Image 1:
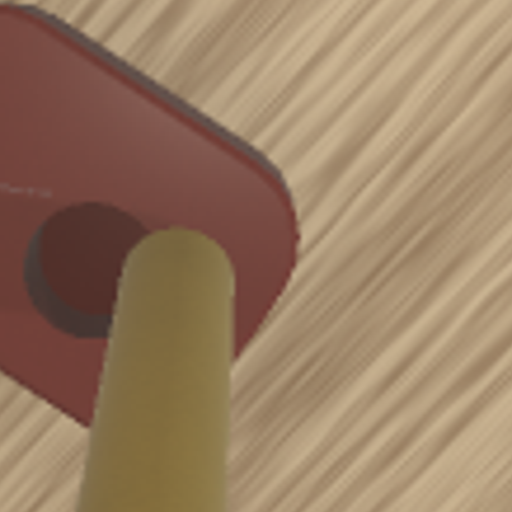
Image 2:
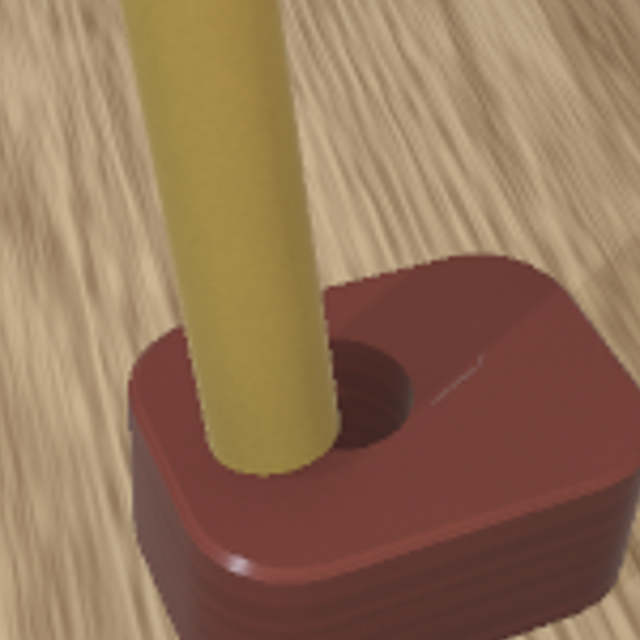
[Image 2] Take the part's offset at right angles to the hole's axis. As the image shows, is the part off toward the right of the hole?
No
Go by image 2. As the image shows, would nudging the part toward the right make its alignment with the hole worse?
No
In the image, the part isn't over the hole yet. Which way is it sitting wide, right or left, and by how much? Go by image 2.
Left, 5.5 mm
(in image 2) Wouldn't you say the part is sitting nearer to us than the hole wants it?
Yes
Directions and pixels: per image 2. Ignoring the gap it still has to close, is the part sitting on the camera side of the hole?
Yes
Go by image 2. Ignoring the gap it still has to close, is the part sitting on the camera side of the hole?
Yes
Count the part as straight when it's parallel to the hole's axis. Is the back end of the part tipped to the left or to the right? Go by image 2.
left
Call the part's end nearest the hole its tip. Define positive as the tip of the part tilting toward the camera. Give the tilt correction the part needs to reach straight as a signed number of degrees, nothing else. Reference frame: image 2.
-6
